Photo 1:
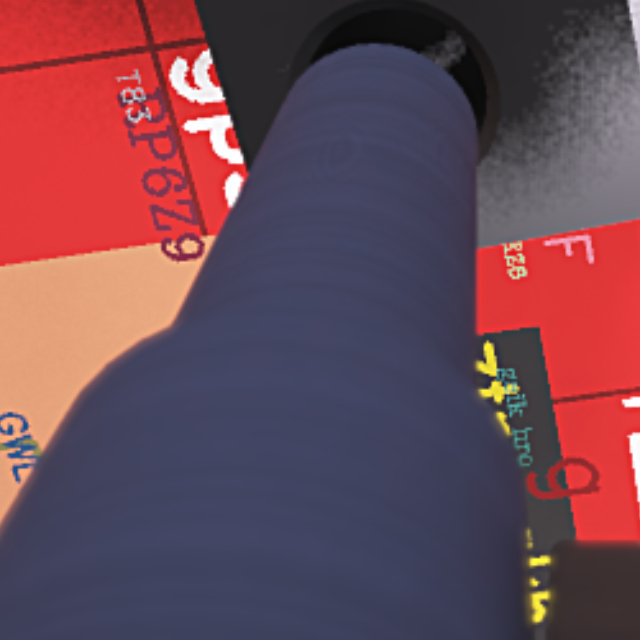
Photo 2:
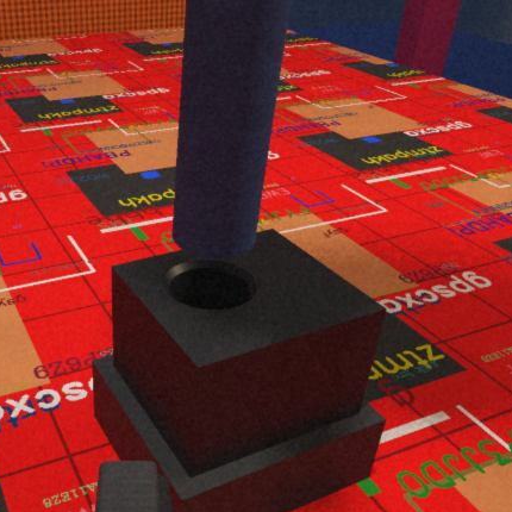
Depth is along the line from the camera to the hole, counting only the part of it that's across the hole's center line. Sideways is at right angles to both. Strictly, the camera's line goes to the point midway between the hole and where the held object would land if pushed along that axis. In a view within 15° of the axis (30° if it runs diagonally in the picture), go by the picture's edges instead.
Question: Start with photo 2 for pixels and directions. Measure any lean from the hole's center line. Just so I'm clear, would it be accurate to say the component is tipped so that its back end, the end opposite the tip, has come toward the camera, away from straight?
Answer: Yes
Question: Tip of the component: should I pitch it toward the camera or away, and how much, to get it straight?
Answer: Toward, 3.1°
